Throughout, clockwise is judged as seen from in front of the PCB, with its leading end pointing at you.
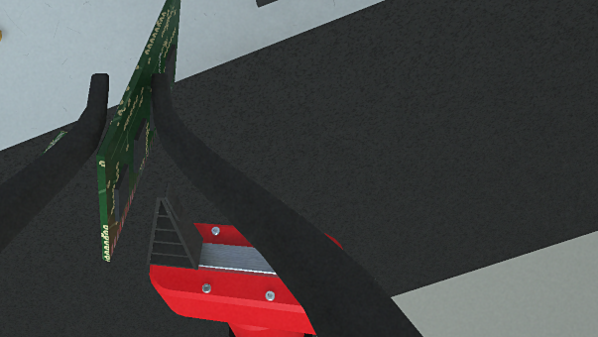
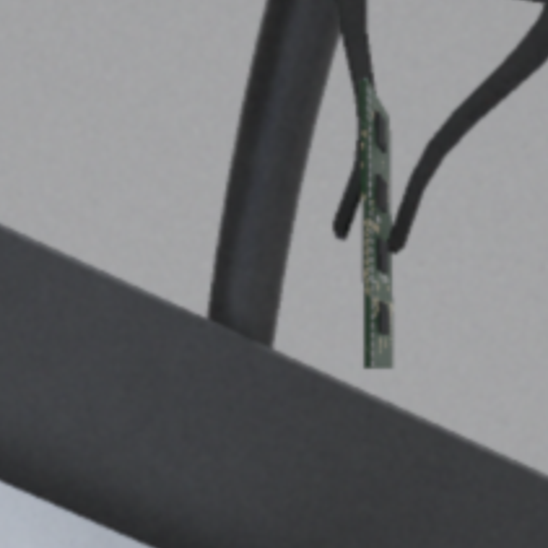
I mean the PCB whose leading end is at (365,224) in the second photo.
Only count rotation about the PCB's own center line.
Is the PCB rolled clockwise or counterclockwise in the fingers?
counterclockwise

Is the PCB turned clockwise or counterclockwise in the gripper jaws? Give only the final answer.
counterclockwise

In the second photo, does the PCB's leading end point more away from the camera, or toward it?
toward
